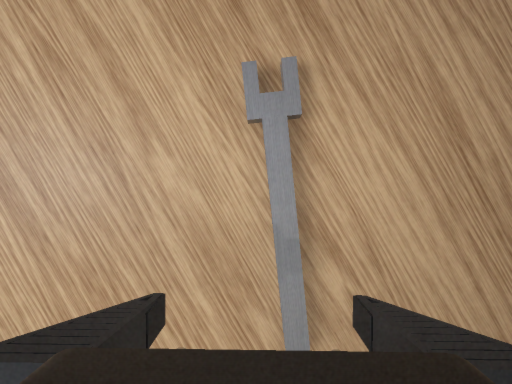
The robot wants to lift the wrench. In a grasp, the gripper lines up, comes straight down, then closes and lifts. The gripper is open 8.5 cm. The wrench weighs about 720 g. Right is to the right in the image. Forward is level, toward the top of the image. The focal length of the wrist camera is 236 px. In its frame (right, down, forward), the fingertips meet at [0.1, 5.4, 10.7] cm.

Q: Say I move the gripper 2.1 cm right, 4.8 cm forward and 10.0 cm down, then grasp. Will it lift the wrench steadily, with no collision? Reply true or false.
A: false

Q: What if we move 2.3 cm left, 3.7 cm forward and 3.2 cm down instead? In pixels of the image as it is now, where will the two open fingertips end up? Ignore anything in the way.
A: [148, 217] and [292, 218]

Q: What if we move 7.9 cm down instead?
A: [205, 257] and [312, 257]

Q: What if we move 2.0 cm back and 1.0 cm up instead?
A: [156, 368] and [361, 371]

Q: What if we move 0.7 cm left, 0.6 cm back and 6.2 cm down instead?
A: [190, 272] and [308, 273]
